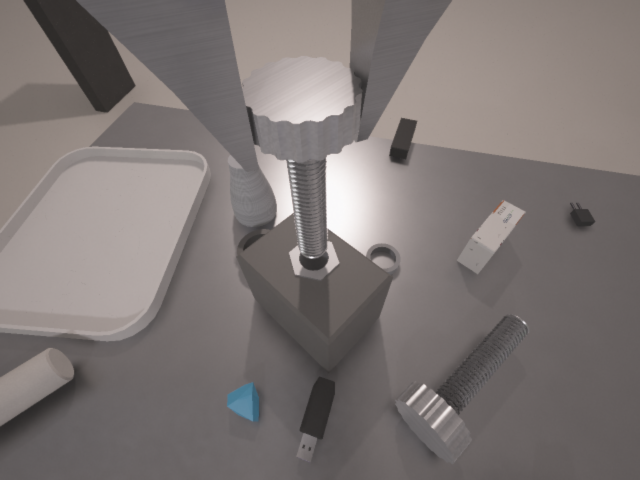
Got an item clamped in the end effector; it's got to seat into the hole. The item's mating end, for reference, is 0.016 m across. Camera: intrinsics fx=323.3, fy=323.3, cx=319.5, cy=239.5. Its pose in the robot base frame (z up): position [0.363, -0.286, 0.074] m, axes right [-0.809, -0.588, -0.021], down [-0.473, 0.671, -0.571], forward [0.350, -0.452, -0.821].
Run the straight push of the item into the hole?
Yes. It's lined up and straight, so guide it straight in.
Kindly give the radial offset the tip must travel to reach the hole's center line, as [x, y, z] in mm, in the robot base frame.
[-0.2, 0.1, 0.0]
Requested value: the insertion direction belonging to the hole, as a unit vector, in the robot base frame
[0.00, 0.00, -1.00]
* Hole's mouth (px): (313, 257)
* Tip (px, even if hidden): (313, 246)
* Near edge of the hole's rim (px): (314, 270)
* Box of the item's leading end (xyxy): [299, 236, 326, 258]
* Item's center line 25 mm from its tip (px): (310, 217)
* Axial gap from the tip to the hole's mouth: 1.08 cm
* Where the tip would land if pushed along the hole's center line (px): (313, 257)
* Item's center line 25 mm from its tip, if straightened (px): (310, 217)
